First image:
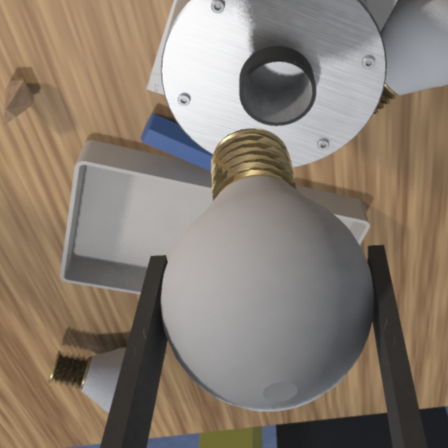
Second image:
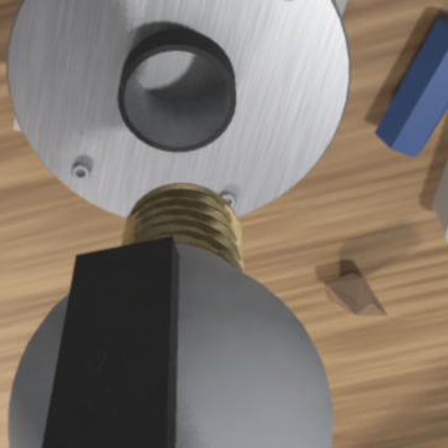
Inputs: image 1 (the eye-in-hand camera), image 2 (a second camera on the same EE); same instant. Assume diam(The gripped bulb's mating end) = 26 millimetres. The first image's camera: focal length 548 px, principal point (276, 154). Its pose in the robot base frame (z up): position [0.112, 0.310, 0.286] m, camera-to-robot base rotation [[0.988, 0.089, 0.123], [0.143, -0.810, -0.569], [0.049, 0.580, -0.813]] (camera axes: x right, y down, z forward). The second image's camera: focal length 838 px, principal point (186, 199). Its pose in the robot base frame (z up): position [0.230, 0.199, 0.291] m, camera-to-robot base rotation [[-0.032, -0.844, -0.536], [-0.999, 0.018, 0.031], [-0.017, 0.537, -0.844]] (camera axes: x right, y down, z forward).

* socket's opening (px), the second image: (177, 100)
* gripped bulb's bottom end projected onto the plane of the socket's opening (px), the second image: (186, 138)
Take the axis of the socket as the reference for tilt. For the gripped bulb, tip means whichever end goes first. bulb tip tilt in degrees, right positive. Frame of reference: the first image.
-4
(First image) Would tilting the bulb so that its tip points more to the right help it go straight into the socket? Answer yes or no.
yes
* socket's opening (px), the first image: (277, 93)
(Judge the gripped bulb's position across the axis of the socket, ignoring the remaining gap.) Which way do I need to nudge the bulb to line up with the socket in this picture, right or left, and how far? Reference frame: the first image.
Right, 11 mm
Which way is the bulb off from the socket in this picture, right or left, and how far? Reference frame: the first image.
Left, 11 mm
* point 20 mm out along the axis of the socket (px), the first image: (280, 120)
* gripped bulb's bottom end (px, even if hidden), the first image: (250, 159)
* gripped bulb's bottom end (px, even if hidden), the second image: (182, 231)
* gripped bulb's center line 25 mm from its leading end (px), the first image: (256, 209)
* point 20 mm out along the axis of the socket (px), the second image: (174, 137)
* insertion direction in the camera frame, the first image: [-0.05, -0.58, 0.81]
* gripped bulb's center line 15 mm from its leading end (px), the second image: (180, 269)
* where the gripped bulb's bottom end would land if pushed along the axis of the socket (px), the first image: (249, 94)
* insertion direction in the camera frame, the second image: [0.02, -0.54, 0.84]
